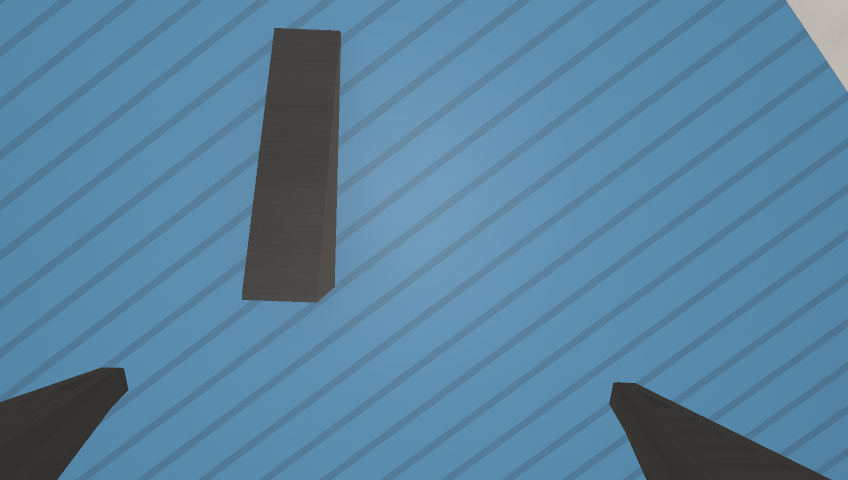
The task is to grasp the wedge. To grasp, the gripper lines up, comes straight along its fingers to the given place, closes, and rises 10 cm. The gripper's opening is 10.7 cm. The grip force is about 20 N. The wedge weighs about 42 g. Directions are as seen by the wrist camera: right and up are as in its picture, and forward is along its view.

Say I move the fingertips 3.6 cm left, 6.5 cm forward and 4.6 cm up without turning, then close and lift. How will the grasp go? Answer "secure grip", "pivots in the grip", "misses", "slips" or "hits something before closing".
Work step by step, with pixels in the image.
Open fingertips: (143, 197) and (438, 207)
Their height above the table: 2.0 cm
Way in: clear.
The fingers overlap it by 0.5 cm from their tips.
Width at the pads: 2.5 cm
Once gripped, the pads press on it head-on.
Weight: about 42 g
Center of mass: (298, 195)
The pads can hold that.
Answer: secure grip

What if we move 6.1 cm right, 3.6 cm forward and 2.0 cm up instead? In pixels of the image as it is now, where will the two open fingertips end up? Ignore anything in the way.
(409, 274) and (764, 285)

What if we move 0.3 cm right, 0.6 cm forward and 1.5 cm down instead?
(156, 436) and (614, 449)

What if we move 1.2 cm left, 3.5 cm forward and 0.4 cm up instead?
(162, 331) and (522, 342)
